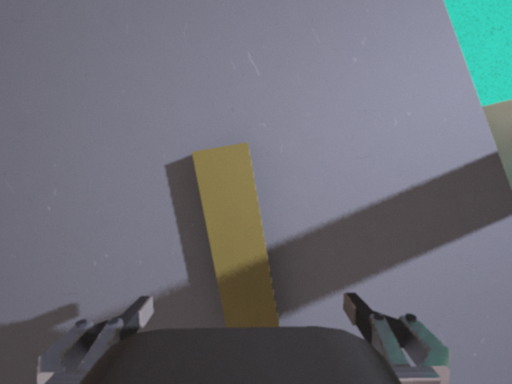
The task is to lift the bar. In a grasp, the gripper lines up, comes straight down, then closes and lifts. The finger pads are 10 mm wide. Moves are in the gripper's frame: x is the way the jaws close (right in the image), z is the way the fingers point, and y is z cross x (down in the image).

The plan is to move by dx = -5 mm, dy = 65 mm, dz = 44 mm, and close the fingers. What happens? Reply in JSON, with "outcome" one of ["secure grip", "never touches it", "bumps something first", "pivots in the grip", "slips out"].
{"outcome": "secure grip"}
